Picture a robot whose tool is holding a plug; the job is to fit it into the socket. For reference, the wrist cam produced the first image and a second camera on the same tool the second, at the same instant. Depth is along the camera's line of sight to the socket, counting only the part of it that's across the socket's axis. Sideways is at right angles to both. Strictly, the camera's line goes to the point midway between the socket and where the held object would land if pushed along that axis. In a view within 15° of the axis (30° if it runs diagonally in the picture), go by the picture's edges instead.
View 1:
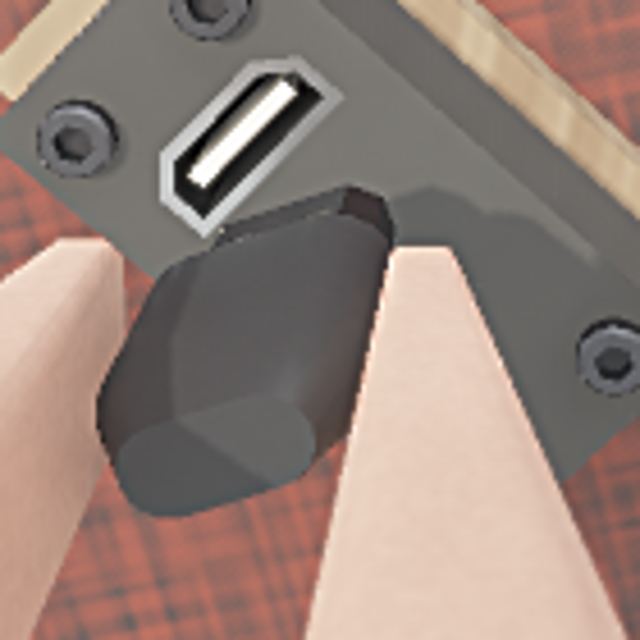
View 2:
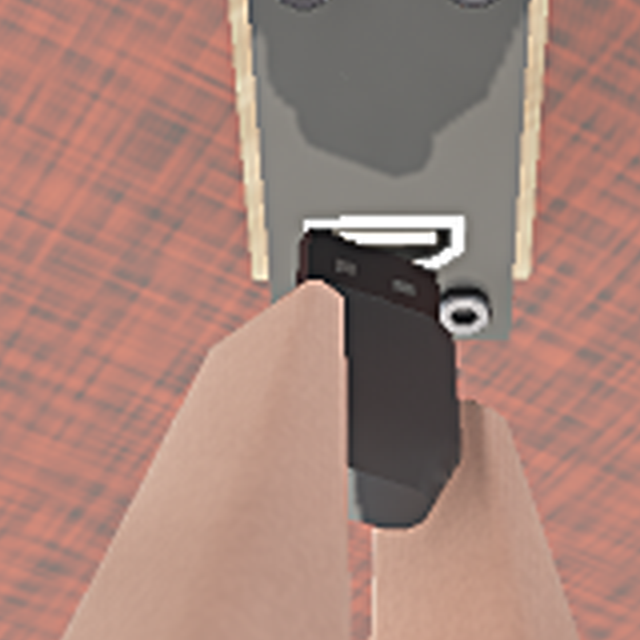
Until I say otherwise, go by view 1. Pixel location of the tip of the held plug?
[297, 229]
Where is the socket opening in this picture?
[240, 138]
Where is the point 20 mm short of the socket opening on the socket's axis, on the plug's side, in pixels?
[178, 262]
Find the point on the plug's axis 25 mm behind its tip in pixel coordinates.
[224, 431]
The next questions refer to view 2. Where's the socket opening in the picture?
[384, 243]
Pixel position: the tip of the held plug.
[365, 260]
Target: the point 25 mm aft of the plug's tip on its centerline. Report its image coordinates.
[363, 473]
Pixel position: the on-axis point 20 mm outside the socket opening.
[385, 390]
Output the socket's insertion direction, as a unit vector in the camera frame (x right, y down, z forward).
[0.01, -0.55, 0.84]
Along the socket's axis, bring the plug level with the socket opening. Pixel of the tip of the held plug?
[365, 198]
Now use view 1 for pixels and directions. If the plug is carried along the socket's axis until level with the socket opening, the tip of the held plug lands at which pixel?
[316, 174]
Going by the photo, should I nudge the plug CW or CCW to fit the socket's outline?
Nudge it 26.6° CCW.
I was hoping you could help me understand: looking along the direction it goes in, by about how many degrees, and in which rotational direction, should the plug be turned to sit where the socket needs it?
26.6° counterclockwise
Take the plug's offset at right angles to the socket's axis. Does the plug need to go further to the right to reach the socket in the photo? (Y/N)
N
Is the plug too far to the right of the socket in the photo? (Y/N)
Y
